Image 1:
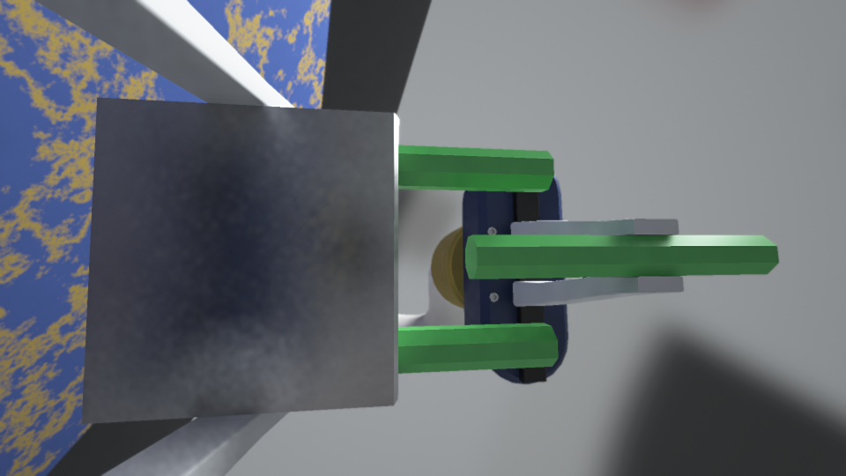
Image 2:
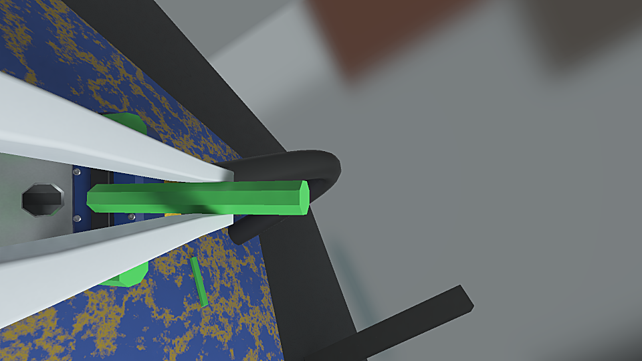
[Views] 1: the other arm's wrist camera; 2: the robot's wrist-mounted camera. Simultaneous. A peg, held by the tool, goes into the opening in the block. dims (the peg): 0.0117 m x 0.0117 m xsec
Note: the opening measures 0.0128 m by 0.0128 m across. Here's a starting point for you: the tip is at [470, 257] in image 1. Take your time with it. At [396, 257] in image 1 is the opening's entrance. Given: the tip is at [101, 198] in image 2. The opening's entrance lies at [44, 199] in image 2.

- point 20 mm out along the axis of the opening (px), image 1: [464, 257]
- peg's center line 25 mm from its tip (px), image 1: [557, 256]
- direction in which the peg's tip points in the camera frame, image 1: [-0.99, 0.00, -0.14]
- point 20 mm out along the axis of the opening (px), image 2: [81, 199]
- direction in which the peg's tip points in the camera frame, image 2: [-0.97, 0.02, 0.23]
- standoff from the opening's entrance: 19.9 mm
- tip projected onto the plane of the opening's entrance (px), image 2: [66, 198]
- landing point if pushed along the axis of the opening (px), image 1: [397, 257]
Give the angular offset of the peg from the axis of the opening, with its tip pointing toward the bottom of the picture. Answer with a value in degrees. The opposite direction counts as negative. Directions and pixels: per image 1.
0
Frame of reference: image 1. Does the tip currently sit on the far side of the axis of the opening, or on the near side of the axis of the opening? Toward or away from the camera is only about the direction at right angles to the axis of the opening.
near side
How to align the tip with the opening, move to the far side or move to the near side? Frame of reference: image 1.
far side
